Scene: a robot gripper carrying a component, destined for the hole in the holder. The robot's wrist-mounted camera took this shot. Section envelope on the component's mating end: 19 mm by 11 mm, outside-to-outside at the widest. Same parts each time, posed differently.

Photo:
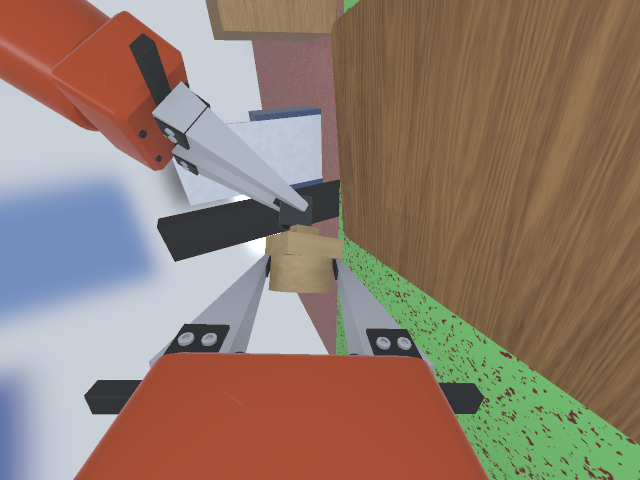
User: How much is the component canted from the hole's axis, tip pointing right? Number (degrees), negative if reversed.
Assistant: 0

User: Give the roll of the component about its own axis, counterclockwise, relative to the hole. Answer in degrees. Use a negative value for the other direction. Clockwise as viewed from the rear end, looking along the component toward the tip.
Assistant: -23

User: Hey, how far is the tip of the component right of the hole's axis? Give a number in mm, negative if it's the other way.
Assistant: 8

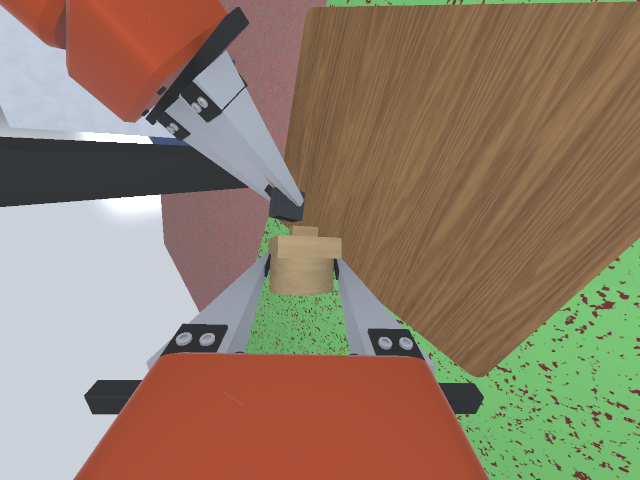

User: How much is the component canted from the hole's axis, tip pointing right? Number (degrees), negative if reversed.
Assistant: -5

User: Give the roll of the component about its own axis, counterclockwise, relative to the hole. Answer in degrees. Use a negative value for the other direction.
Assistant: 17

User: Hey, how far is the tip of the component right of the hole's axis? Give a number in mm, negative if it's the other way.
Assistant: 14

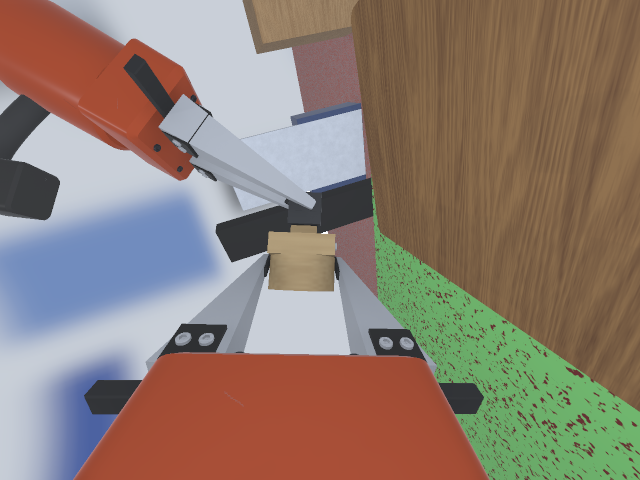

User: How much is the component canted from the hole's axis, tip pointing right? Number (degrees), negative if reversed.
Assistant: 0

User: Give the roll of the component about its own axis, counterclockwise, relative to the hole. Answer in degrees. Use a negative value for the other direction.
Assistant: 0

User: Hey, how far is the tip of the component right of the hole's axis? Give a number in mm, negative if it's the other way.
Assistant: 0

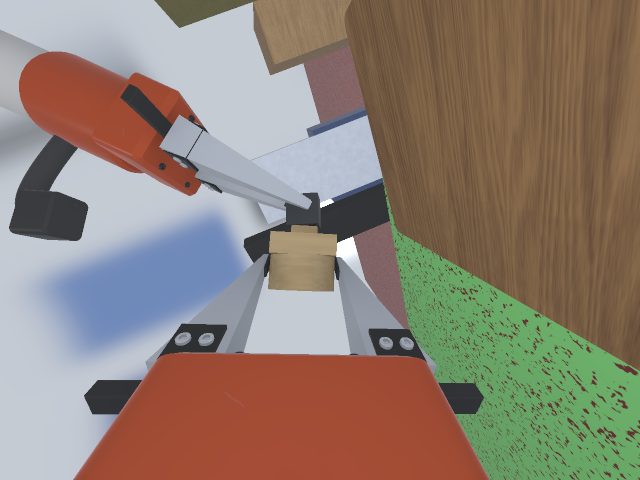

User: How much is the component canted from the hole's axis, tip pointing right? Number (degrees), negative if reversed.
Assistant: 3

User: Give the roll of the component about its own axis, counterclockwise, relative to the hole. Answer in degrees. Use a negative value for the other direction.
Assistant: -12

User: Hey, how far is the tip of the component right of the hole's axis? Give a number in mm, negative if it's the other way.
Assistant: 0

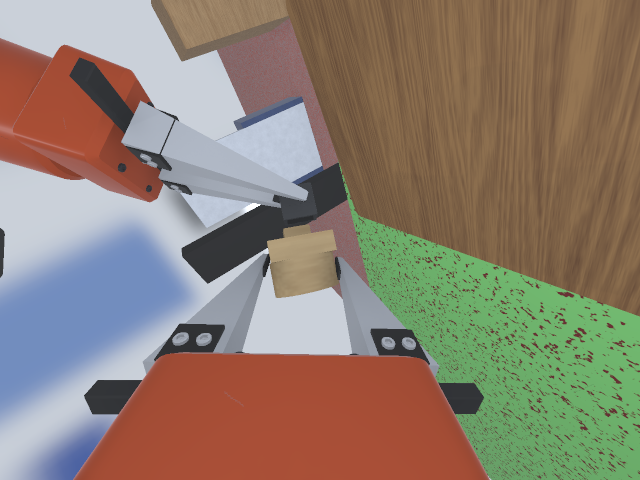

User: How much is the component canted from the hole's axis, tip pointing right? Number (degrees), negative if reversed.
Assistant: 0

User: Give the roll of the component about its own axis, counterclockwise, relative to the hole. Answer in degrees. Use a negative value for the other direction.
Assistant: -7

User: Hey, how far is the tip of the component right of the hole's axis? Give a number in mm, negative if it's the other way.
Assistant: -5

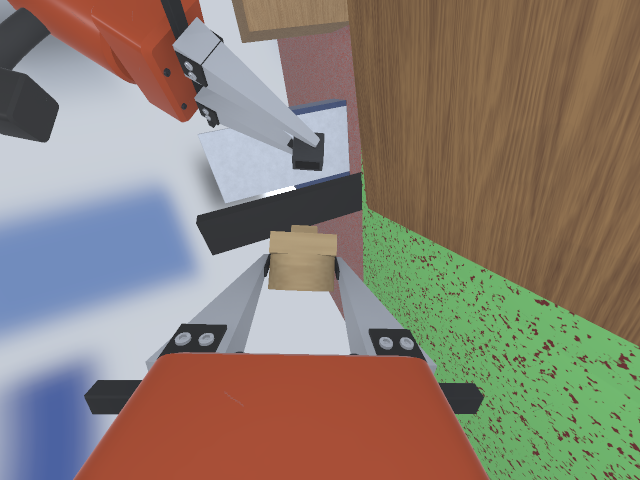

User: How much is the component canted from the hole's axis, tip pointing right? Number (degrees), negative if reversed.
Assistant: 0

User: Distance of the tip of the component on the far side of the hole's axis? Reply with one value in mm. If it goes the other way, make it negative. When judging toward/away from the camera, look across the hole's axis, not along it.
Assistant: 0

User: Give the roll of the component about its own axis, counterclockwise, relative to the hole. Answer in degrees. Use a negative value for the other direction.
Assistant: 0

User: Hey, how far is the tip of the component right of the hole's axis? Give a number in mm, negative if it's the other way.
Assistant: 0
